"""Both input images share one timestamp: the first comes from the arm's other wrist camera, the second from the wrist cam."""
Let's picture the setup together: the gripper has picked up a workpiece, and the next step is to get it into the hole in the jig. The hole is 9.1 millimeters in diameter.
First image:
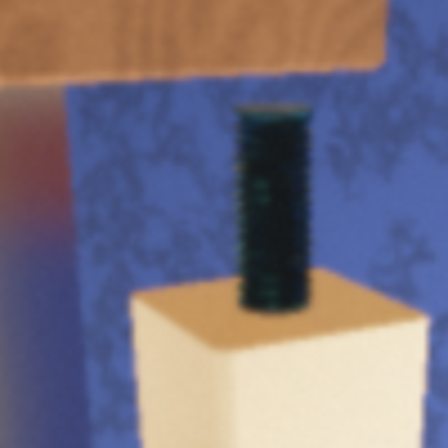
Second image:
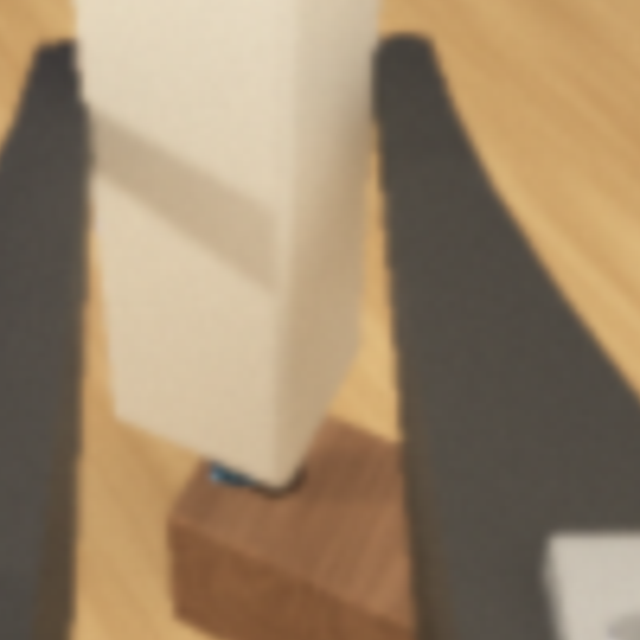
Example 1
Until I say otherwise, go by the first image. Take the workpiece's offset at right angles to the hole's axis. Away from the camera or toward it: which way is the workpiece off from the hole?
toward
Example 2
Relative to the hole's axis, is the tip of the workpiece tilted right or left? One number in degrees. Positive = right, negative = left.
-1
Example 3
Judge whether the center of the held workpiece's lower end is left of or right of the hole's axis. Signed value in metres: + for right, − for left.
+0.0044
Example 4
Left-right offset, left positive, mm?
-4.4 mm
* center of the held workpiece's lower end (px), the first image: (273,106)
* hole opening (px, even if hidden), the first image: (225,61)
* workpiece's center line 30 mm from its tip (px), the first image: (275,407)
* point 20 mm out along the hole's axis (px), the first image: (228,273)
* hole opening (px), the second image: (274,468)
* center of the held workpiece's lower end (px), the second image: (240,463)
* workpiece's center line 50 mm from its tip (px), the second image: (236,211)
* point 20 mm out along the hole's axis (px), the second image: (276,380)
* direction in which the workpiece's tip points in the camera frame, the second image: [0.03, 0.71, 0.71]
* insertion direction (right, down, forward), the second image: [0.02, 0.71, 0.71]
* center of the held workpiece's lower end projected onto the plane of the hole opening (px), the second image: (240,478)
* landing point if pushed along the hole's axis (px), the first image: (273,63)
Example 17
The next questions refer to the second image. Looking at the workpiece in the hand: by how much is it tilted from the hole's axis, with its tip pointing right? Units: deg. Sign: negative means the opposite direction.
+1
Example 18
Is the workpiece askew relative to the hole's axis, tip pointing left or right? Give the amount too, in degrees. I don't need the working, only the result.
right, 1°
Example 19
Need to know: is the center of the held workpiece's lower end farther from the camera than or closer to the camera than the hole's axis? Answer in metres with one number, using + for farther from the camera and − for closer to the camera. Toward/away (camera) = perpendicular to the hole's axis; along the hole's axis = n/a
-0.0017
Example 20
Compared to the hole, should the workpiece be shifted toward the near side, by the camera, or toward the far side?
Toward the far side, 1.7 mm.
